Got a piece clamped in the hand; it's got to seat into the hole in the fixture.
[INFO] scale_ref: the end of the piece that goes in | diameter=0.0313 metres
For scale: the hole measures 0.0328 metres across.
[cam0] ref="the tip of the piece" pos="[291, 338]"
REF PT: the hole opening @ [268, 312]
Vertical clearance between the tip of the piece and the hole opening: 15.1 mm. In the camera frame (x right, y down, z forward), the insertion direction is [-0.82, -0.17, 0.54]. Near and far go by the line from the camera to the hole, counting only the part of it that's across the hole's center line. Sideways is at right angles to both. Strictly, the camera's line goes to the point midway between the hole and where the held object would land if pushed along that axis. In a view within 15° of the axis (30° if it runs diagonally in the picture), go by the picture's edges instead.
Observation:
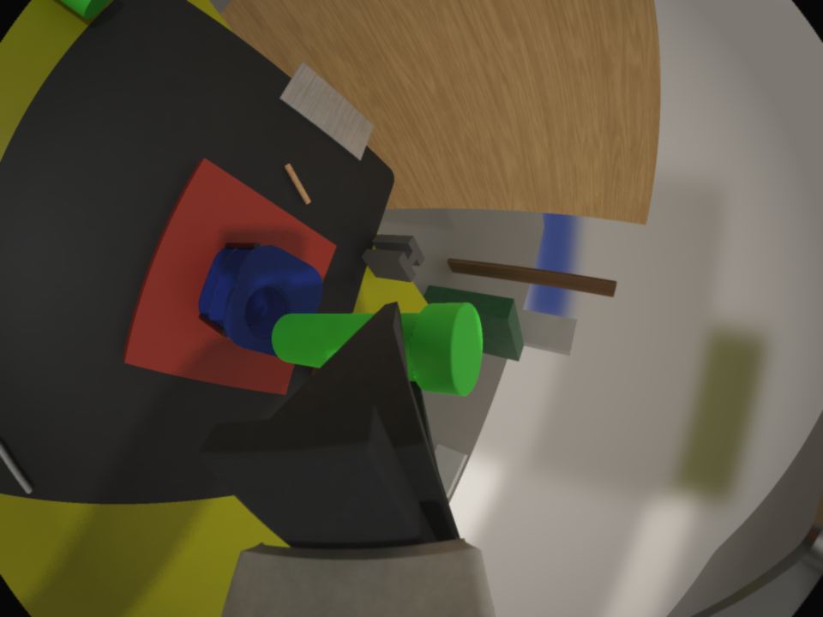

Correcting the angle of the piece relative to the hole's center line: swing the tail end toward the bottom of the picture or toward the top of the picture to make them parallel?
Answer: Down
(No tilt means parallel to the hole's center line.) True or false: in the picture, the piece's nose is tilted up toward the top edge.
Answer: False
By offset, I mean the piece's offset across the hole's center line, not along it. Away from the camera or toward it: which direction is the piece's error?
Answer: Away from the camera.
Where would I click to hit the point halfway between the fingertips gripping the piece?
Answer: [402, 340]
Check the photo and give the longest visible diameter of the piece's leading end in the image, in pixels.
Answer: 48
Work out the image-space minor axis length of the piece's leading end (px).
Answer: 38
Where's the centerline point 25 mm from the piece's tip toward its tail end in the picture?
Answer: [317, 340]
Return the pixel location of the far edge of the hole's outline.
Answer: [286, 320]
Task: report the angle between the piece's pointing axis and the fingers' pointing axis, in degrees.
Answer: 61
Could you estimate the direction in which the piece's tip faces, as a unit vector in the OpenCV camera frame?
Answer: [-0.86, 0.02, 0.50]
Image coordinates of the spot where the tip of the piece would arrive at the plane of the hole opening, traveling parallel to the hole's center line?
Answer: [279, 332]
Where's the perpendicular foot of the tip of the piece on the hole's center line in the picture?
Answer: [279, 316]
